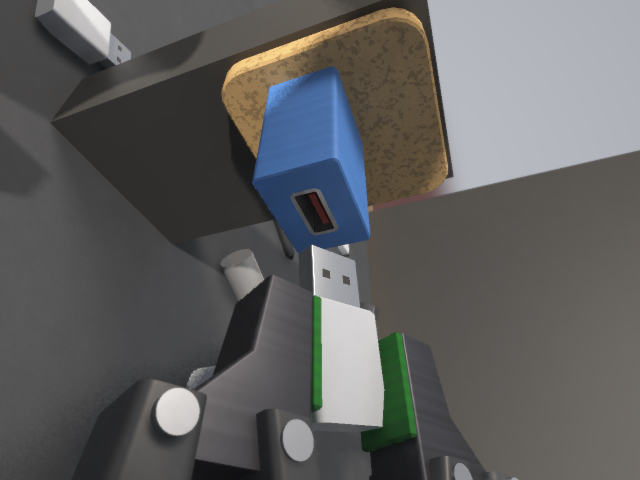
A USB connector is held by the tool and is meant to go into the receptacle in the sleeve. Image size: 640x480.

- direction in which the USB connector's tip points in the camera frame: [-0.05, -0.84, 0.54]
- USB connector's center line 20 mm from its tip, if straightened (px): (327, 346)
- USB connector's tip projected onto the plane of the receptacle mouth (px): (327, 224)
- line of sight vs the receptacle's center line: 47°

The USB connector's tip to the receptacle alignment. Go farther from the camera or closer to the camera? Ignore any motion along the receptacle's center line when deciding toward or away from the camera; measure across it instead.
closer

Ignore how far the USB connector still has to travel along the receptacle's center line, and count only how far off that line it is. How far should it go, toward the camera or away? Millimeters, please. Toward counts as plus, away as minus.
+3.6 mm

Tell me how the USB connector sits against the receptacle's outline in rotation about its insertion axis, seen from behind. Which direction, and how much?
Counterclockwise, 31 degrees

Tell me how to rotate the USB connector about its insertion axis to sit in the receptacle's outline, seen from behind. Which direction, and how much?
Clockwise, 31 degrees
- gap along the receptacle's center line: 9.1 mm

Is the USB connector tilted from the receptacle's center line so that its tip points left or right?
left
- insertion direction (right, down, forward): [0.02, -0.76, 0.65]
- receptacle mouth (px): (315, 213)

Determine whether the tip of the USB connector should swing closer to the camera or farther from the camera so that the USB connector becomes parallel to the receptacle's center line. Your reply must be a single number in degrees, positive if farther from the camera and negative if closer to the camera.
+7

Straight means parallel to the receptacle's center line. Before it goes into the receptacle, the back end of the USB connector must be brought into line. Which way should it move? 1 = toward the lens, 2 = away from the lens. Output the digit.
1
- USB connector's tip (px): (327, 256)
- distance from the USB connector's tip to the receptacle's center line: 4.5 mm
